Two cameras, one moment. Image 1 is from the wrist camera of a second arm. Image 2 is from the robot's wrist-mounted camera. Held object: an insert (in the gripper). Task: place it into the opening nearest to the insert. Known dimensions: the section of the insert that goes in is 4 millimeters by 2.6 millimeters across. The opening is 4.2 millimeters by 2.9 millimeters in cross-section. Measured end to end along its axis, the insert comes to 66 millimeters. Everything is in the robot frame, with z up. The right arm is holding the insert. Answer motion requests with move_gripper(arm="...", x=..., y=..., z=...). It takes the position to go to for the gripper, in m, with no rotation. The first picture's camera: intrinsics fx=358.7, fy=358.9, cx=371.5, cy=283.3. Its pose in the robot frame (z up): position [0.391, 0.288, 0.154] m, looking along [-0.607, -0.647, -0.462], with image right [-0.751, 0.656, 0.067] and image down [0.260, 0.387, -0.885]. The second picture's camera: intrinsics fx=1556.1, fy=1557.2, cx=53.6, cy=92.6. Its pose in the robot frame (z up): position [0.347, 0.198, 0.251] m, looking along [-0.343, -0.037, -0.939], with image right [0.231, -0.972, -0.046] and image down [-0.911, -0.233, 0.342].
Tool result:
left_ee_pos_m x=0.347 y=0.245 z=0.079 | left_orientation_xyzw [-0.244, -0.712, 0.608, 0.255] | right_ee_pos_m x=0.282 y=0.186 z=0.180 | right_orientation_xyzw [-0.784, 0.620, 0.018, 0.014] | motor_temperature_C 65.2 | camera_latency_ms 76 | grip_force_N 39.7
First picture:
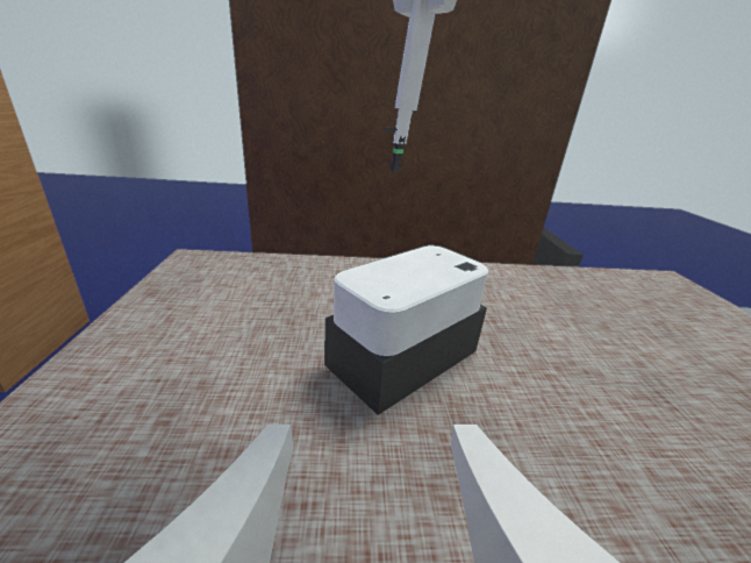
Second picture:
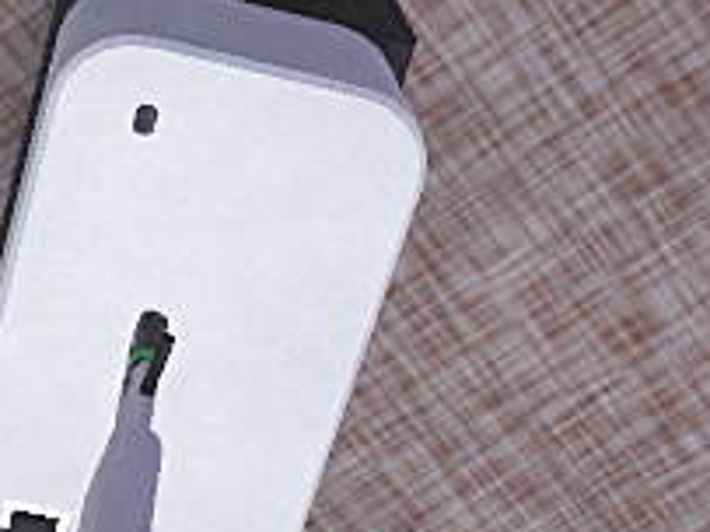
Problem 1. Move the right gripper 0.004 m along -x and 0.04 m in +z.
move_gripper(arm="right", x=0.278, y=0.186, z=0.220)
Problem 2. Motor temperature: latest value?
65.2 C
